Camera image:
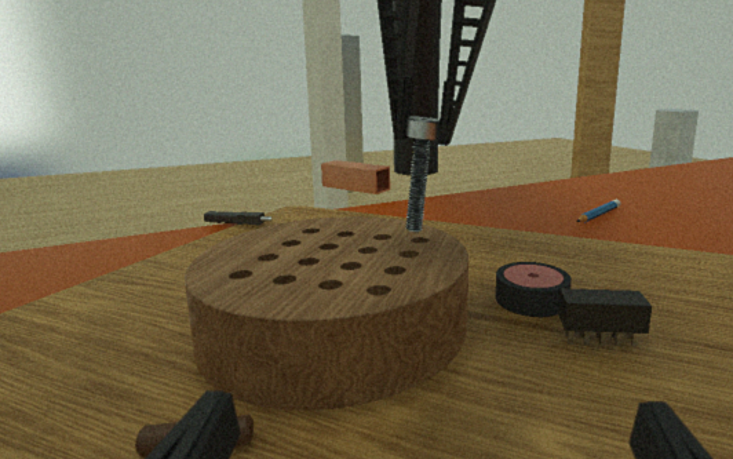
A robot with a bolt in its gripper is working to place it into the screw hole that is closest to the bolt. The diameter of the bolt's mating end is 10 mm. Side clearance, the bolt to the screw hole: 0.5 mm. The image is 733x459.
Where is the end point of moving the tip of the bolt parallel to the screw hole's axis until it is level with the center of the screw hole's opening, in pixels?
(413, 240)
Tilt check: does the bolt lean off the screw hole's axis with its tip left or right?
Left
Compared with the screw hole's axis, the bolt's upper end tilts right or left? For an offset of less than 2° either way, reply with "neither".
Right
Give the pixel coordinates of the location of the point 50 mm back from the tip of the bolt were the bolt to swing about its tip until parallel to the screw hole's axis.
(413, 143)
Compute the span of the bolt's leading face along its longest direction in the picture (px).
16 px
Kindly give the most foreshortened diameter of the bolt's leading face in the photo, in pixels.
5 px
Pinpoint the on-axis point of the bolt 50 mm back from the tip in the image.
(422, 143)
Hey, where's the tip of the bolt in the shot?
(413, 229)
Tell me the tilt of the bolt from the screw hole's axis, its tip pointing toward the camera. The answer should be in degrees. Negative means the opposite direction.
-1
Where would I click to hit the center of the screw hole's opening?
(420, 240)
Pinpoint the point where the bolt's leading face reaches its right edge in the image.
(421, 230)
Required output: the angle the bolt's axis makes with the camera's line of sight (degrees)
71°
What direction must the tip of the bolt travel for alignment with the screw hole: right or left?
Right
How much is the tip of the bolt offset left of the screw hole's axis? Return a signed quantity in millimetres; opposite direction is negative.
3.6
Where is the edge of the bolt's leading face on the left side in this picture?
(405, 228)
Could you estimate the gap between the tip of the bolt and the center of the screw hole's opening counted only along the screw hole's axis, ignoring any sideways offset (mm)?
6.5 mm
